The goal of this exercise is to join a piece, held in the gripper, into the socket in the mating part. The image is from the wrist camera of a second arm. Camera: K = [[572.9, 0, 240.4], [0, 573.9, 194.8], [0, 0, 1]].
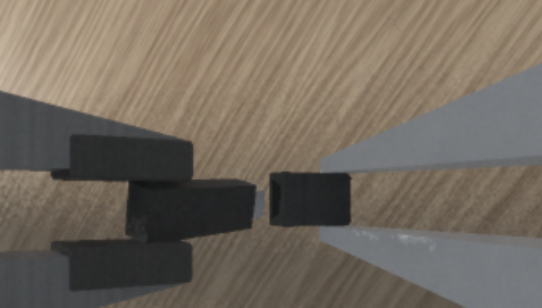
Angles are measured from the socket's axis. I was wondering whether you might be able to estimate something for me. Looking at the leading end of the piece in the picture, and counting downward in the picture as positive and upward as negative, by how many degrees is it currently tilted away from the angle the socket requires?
-4°

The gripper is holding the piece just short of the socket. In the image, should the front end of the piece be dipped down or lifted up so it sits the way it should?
down

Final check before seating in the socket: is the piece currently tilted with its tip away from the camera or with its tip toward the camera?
It is tilted with its tip 18° away from the camera.

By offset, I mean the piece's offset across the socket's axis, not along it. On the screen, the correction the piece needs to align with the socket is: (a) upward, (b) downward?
(a) upward

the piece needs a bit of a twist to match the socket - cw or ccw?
ccw

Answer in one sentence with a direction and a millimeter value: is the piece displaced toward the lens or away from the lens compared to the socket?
It is displaced 13 mm toward the lens.

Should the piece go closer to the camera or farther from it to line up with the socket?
Farther
